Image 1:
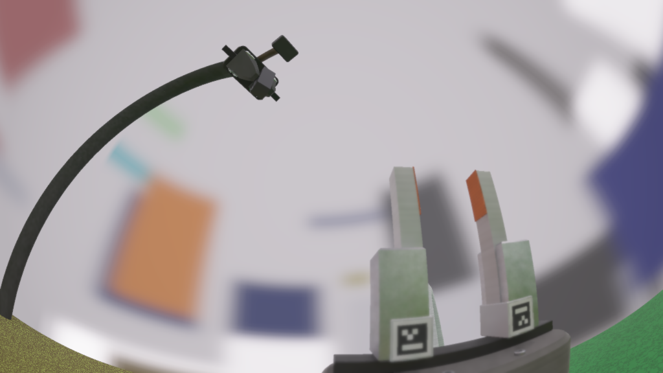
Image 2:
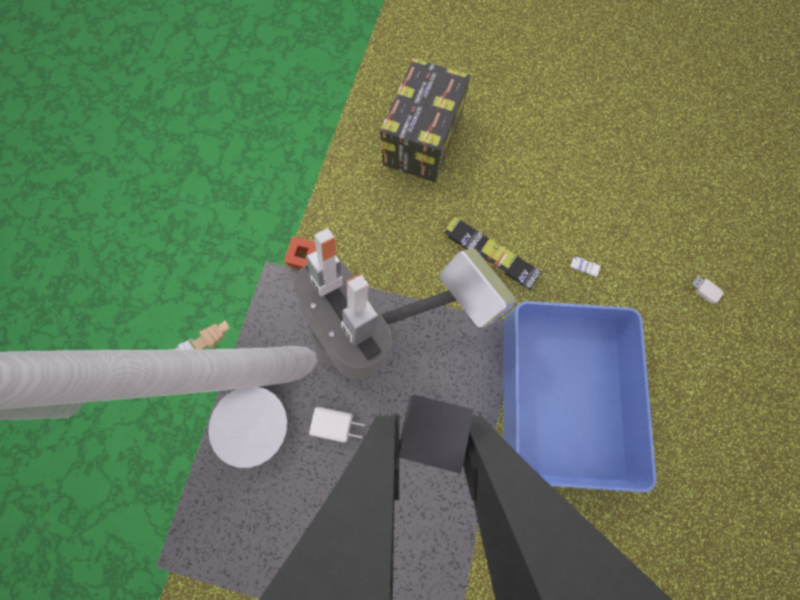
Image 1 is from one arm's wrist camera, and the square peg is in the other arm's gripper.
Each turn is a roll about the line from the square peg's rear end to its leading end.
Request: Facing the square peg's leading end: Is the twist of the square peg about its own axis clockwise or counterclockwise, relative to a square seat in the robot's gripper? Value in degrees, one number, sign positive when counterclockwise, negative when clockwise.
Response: 13.8
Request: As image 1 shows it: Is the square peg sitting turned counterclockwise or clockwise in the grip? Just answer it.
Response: Counterclockwise
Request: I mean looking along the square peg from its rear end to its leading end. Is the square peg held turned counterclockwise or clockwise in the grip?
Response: Clockwise
